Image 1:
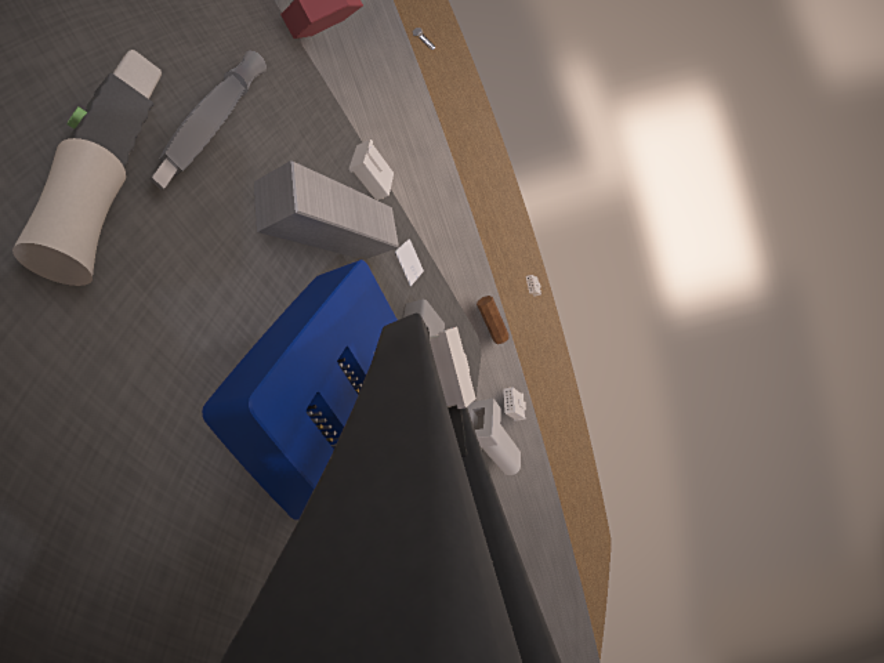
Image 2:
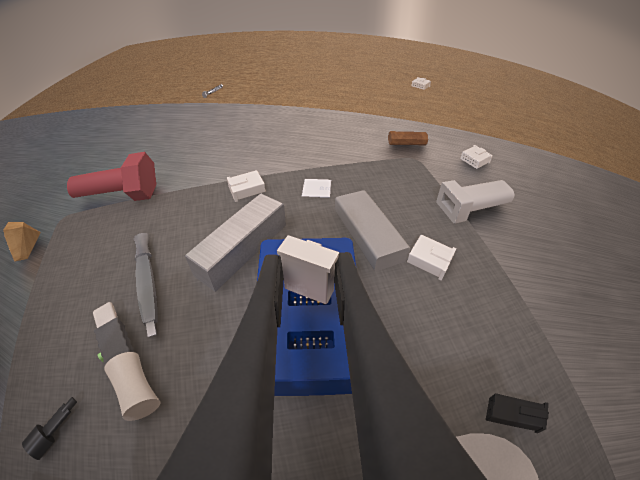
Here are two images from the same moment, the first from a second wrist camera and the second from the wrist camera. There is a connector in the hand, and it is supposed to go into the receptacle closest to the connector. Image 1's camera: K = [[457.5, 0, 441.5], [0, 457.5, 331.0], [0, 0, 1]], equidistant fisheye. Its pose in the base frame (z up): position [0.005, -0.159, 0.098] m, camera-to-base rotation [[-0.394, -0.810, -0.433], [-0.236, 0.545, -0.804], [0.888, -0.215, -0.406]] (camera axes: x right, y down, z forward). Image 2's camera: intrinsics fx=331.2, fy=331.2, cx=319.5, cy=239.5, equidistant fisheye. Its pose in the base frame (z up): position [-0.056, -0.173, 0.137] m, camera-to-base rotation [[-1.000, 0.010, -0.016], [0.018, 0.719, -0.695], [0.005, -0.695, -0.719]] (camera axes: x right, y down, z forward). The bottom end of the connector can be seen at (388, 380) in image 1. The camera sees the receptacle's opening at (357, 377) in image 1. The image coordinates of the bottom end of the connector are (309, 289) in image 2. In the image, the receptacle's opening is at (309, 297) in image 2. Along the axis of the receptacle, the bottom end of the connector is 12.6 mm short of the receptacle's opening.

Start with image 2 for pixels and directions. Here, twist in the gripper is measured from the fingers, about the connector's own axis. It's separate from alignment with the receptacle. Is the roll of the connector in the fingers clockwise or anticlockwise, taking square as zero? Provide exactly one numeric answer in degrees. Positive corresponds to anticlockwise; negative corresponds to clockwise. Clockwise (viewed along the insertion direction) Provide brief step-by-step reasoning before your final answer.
Across its leading end, its midline runs from (288, 281) to (330, 297)
Square in the fingers, that would run from (285, 290) to (332, 288)
So it's rolled about 27° clockwise
Final answer: -27
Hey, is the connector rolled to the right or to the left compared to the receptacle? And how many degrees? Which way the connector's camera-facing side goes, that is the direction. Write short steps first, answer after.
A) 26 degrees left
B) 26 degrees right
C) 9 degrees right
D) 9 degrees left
Across its leading end, its midline runs from (288, 281) to (330, 297)
Matched to the receptacle, that would run from (285, 289) to (332, 288)
So it's rolled about 26° to the left
Final answer: A
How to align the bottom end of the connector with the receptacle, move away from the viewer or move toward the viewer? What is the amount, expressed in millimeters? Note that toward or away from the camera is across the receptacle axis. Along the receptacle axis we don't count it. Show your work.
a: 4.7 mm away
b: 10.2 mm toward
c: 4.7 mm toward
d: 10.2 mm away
Image 2: leading end at (309, 289), receptacle at (309, 297)
Image 1: leading end at (388, 380), receptacle at (357, 377)
Let g be the gap along the axis, d the offset away from image 2's camera, and s the offset to the right in image 2
s ≈ 0.0 mm
In image 2 it looks 3.2 mm out along the axis: 0.56 g + 0.83 d = 3.2
In image 1 it looks 8.0 mm out along the axis: 0.81 g + 0.48 d + 0.32 s = 8.0
Solving: g = 12.6 mm, d = -4.7 mm
Final answer: a
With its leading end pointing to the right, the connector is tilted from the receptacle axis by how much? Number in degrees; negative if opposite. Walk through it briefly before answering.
Leading end at (309, 289)
20 mm back along its center line: (308, 255)
If it were straight, that would be at (307, 255)
The difference has a component of 0.0 px to the right
At about 2.94 px/mm, that's 0.0 / 2.94 = 0.0 mm
Its tail end leans asin(0.0 / 20) = 0° that way
Final answer: 0
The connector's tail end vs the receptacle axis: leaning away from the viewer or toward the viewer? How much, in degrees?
0 degrees
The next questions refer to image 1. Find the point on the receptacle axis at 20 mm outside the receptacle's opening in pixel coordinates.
(416, 365)
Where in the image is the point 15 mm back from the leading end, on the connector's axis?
(436, 371)
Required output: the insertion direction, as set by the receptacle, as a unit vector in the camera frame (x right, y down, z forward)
[-0.89, 0.21, 0.41]
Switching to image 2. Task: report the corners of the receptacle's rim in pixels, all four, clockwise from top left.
(287, 290), (330, 289), (331, 304), (287, 305)
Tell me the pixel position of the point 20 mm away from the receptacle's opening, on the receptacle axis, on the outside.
(308, 268)
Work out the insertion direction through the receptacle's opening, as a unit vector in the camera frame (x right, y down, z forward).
[0.00, 0.70, 0.72]
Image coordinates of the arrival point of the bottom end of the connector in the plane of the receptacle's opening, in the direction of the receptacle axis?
(309, 306)
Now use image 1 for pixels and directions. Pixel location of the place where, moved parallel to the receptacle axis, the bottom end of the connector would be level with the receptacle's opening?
(351, 387)
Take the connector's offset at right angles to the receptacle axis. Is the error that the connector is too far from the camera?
No
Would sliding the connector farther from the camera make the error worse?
No
